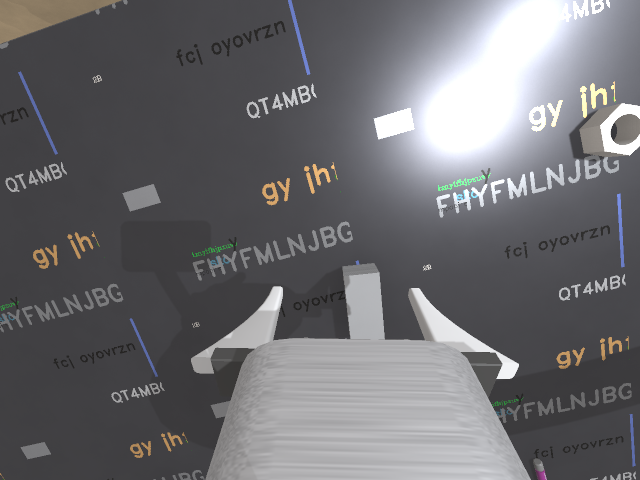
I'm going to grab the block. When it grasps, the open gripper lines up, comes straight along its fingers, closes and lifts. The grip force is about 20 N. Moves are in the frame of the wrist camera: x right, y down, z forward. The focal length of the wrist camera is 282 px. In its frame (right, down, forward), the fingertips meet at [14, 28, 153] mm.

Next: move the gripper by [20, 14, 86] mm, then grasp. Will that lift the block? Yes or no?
Yes

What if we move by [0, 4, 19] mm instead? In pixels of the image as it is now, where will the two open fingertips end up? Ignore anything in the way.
[286, 291] and [398, 292]

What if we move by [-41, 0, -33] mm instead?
[177, 305] and [336, 307]
